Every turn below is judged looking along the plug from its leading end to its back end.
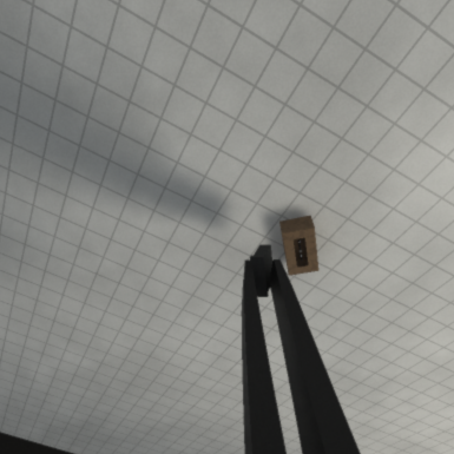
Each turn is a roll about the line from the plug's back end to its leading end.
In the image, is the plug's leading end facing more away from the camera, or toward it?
Away

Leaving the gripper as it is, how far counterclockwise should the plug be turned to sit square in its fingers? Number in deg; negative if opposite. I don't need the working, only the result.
9
